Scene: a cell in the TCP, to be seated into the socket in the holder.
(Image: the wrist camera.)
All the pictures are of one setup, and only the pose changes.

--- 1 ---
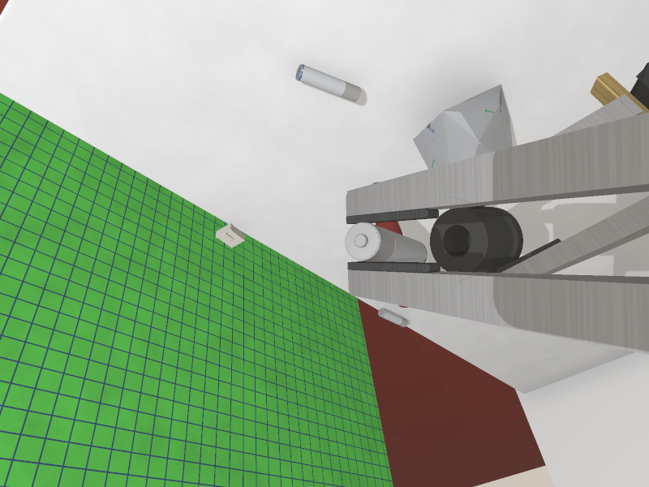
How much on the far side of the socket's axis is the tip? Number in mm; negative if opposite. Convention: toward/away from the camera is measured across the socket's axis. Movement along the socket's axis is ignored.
0
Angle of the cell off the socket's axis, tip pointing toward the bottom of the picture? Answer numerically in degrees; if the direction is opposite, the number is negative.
+6.0
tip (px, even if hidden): (412, 255)
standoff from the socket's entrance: 28 mm

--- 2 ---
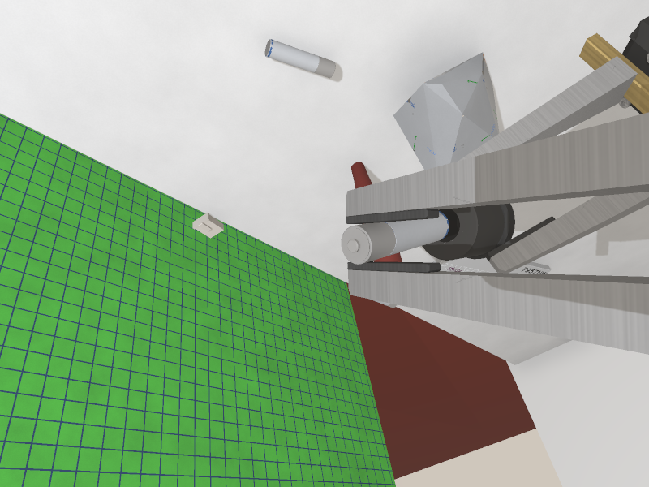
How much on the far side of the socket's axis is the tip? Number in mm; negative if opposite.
-4
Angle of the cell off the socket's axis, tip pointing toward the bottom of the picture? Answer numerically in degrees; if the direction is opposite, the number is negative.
-4.7
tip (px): (435, 225)
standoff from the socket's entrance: 12 mm

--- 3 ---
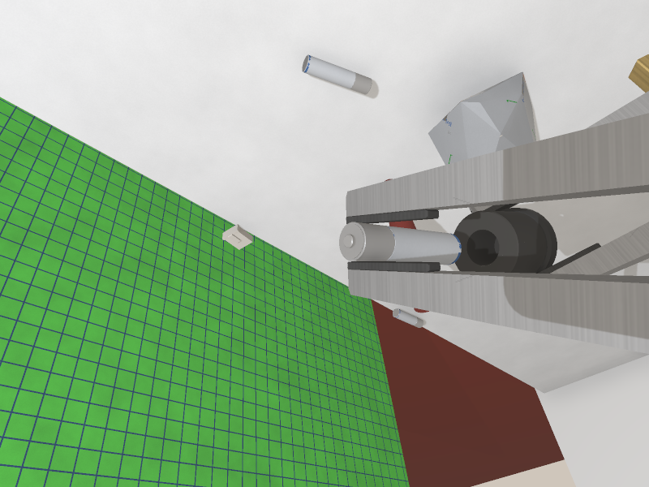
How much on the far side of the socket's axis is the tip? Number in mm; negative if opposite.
+2
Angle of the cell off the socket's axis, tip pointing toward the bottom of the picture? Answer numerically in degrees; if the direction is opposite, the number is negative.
+4.4
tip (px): (448, 249)
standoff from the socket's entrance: 17 mm

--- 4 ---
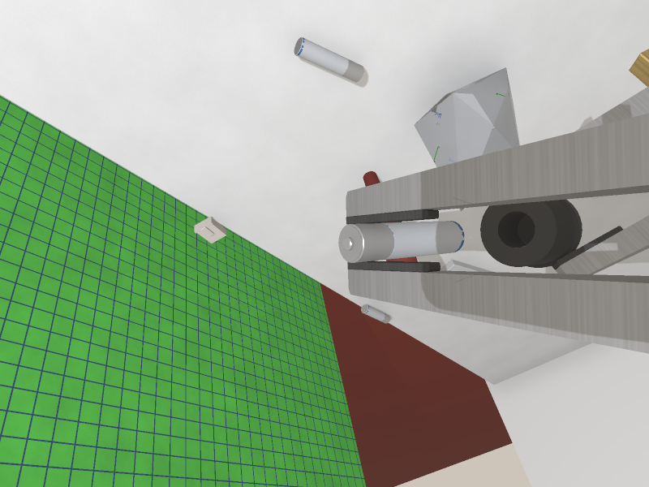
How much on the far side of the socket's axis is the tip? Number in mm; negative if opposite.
+12
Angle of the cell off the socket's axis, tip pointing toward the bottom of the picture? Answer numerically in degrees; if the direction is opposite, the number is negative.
-1.8
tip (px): (451, 236)
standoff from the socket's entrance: 24 mm

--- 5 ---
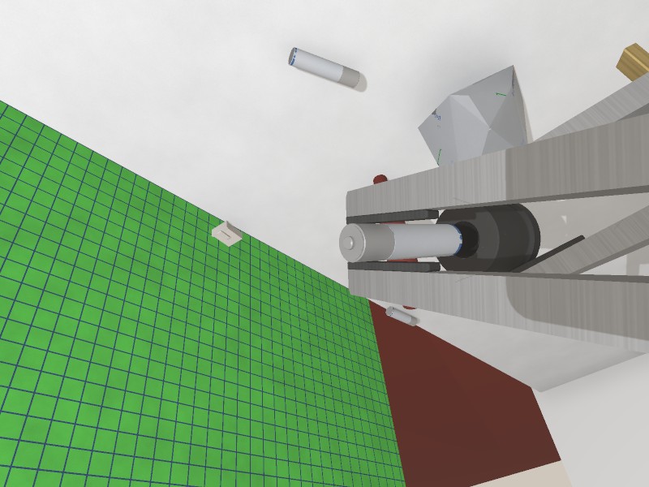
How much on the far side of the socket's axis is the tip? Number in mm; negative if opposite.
0
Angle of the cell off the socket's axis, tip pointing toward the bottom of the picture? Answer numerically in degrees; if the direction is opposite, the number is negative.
0.0
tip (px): (449, 240)
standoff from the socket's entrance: 8 mm

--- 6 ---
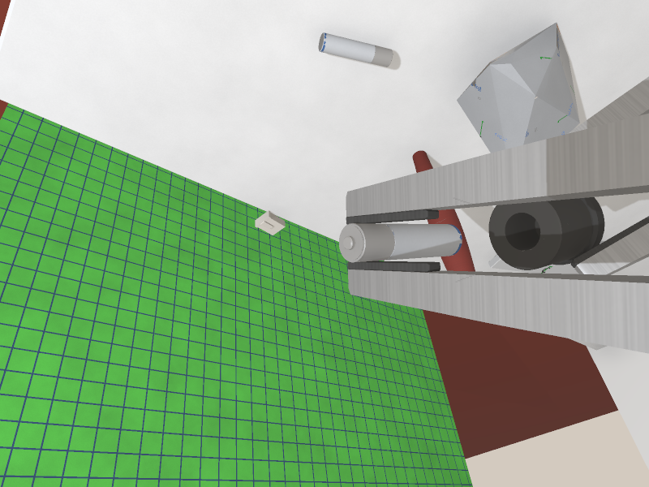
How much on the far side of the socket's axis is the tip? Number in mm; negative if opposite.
+13
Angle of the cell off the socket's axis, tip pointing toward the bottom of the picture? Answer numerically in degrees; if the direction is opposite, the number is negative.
+5.5
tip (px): (449, 240)
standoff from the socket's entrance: 21 mm

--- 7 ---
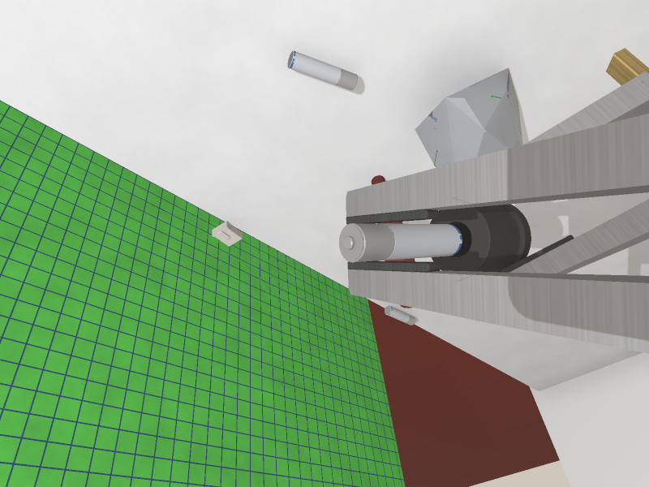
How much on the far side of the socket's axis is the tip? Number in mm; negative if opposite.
-5
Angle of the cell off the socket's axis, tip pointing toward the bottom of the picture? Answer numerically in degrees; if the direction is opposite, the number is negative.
0.0
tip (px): (449, 240)
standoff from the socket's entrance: 11 mm

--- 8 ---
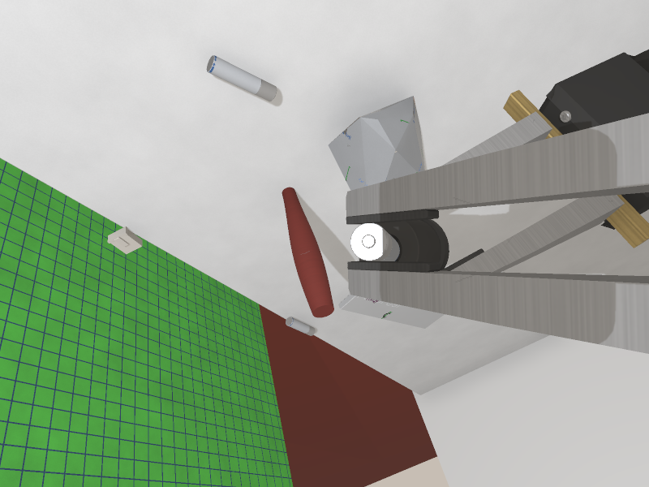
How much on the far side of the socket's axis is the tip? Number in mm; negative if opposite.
-2
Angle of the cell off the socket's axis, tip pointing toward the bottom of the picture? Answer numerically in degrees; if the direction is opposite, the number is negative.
+3.1
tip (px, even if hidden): (385, 250)
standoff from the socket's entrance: 5 mm
